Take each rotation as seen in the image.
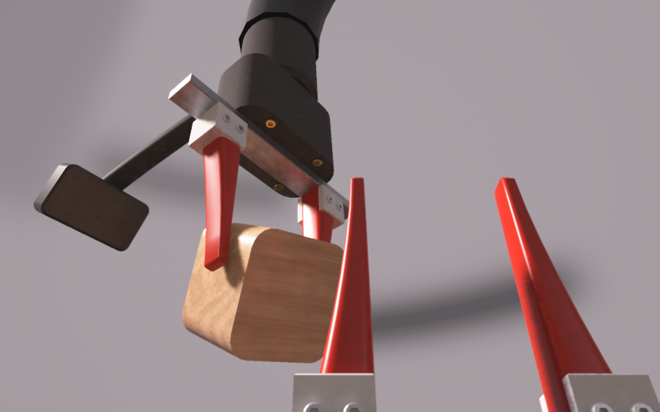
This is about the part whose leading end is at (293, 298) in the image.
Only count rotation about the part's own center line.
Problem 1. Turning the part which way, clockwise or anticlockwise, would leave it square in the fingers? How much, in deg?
Clockwise, 15 degrees
